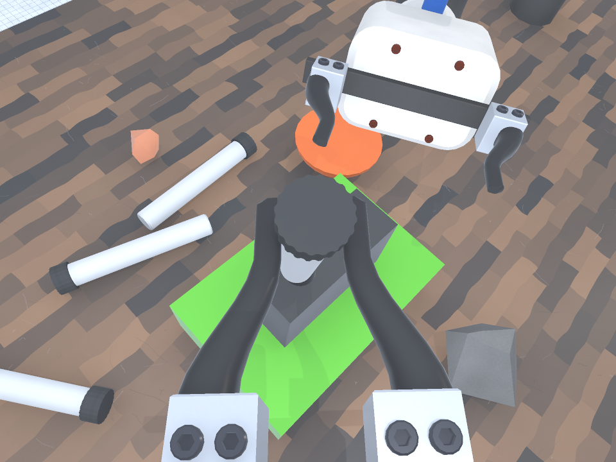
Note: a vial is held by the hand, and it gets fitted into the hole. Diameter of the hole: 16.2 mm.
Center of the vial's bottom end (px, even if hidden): [296, 266]
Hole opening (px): [299, 270]
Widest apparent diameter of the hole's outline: 32 px
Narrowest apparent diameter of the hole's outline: 30 px
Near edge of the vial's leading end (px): [293, 281]
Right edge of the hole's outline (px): [315, 274]
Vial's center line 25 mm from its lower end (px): [299, 259]
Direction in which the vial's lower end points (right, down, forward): [-0.08, 0.19, 0.98]
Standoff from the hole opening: 13 mm
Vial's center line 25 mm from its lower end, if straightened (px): [301, 242]
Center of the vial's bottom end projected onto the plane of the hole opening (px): [294, 277]

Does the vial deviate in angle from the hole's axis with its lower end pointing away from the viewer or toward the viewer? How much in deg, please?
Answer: 17° away

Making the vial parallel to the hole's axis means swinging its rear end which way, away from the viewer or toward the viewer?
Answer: Away

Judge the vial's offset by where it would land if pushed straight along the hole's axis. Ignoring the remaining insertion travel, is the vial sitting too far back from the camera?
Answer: No.

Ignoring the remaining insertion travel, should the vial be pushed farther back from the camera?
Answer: Yes.
